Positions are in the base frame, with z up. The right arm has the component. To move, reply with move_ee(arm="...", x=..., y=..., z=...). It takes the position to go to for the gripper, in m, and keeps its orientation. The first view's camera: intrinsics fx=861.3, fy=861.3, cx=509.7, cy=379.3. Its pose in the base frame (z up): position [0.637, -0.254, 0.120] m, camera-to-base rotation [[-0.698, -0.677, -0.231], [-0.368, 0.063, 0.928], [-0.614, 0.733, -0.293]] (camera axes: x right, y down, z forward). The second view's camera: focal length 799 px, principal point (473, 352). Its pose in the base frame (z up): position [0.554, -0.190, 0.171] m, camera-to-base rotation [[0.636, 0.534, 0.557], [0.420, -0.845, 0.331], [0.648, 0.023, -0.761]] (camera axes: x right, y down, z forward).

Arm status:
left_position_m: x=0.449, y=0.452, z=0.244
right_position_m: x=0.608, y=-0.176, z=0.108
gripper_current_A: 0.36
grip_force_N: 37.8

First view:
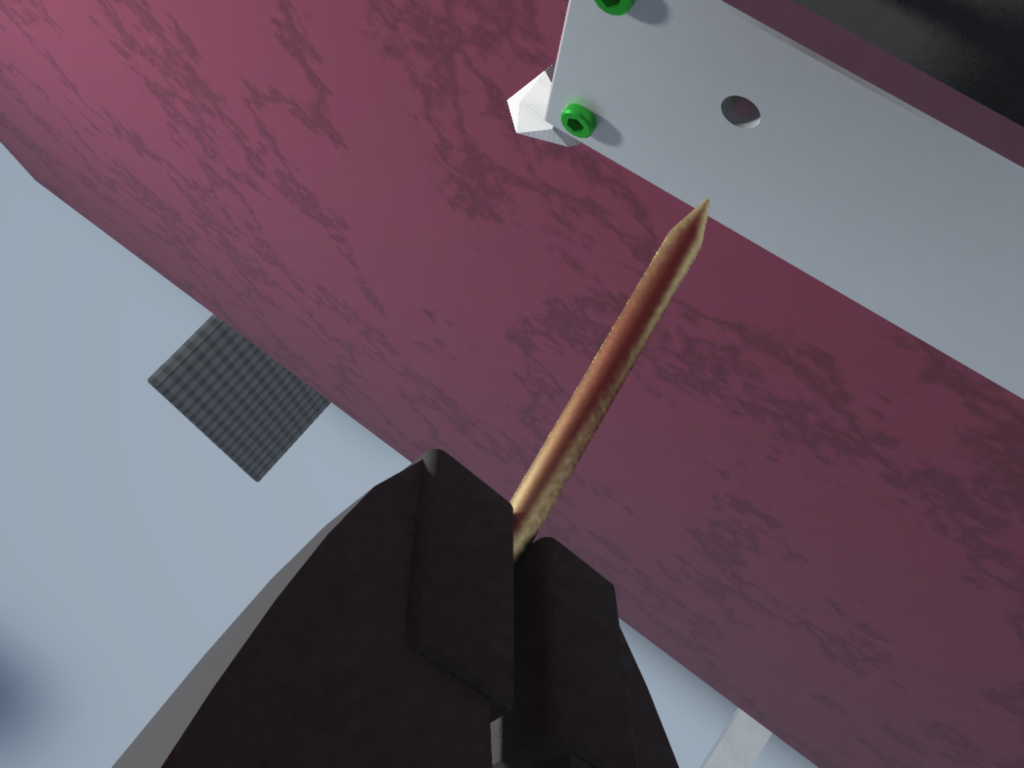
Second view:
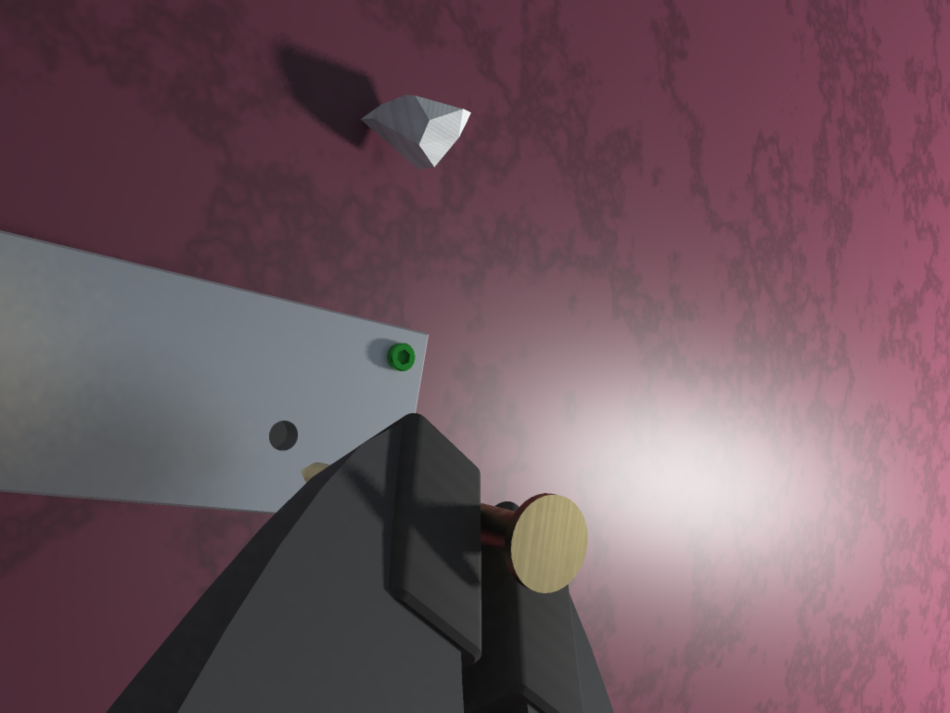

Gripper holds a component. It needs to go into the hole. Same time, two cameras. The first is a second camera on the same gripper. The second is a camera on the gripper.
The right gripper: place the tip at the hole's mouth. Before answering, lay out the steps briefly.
Now at x=0.608, y=-0.176, z=0.108
Move by x=0.002, y=0.005, z=-0.015
x: 0.608 + 0.002 = 0.610
y: -0.176 + 0.005 = -0.171
z: 0.108 - 0.015 = 0.093
Answer: move_ee(arm="right", x=0.610, y=-0.171, z=0.093)
